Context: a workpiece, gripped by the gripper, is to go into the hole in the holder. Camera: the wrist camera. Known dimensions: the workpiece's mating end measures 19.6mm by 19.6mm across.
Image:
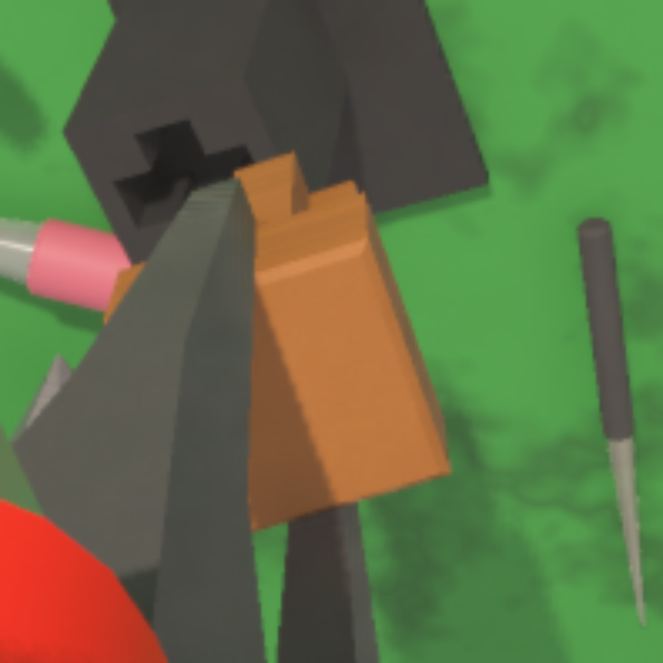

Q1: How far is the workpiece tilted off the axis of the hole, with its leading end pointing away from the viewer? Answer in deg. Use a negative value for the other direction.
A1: 13
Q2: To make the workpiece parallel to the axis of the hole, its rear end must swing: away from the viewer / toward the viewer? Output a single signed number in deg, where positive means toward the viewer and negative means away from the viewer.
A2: -13
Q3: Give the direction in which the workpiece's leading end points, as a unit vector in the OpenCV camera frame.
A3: [0.00, -0.39, 0.92]
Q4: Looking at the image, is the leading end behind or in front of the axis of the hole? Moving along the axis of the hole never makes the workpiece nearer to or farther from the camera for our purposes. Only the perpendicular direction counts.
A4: In front
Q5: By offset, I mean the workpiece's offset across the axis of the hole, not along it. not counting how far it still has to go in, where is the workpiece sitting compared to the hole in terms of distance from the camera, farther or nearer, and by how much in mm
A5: nearer, 8.3 mm
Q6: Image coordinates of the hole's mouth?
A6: (190, 187)
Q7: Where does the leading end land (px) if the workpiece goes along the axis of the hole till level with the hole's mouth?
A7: (305, 166)
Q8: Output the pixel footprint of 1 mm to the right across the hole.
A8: 7.3
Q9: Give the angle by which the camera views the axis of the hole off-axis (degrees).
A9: 33°
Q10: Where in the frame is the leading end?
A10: (290, 231)
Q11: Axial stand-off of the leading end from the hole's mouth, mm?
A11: 16.1 mm
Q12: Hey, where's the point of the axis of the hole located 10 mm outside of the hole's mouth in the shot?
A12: (177, 226)
